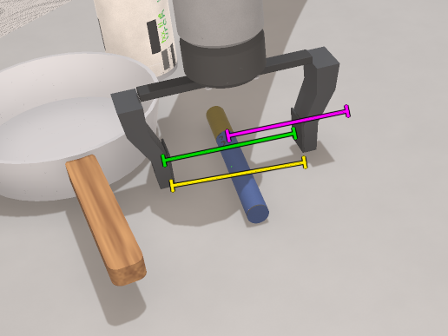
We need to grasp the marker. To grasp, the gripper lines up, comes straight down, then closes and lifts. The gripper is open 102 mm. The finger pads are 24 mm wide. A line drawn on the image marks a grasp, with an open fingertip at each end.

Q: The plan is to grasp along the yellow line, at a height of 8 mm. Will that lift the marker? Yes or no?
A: Yes
